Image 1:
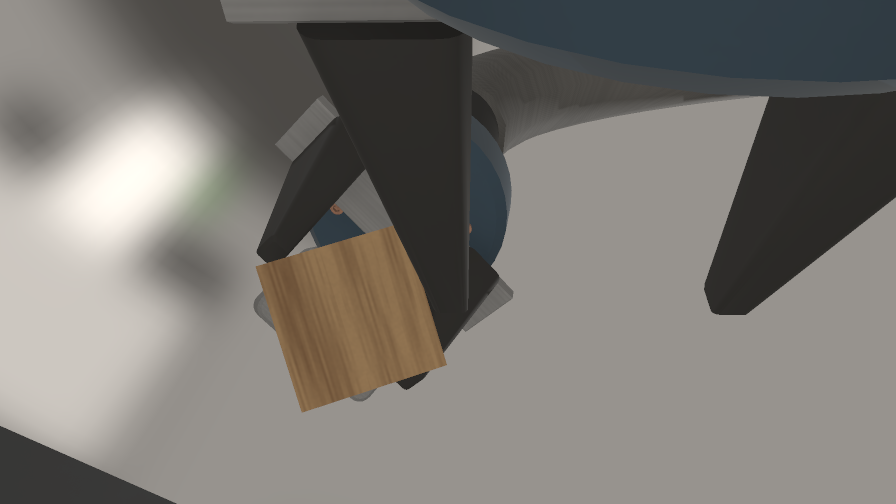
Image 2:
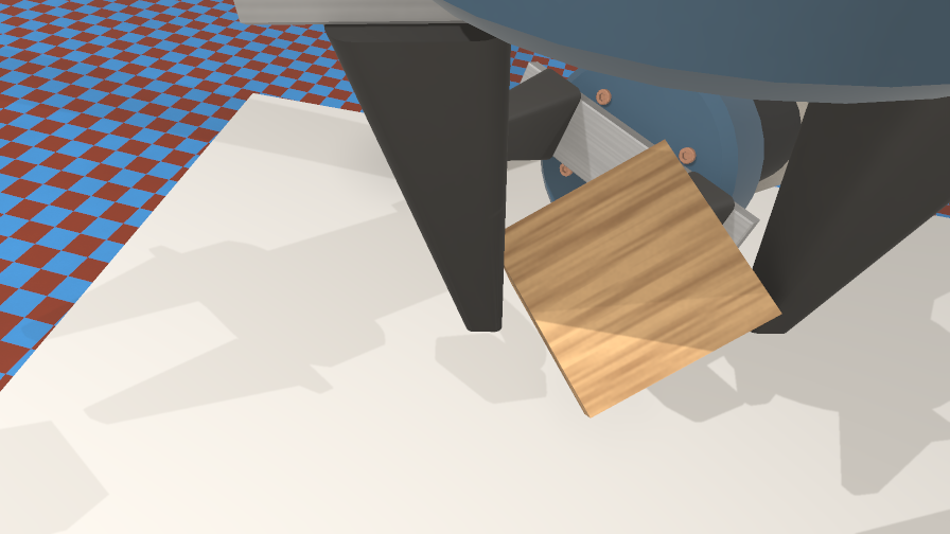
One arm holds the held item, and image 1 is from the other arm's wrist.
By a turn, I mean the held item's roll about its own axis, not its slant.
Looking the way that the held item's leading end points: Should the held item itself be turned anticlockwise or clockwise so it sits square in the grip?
clockwise

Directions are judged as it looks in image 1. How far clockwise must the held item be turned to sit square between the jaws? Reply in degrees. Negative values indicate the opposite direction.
-28.7

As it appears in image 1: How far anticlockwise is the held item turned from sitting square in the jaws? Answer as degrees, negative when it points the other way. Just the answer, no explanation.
-28.7

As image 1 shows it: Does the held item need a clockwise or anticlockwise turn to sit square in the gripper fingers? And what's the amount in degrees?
28.7° anticlockwise

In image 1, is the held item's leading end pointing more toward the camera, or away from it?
toward
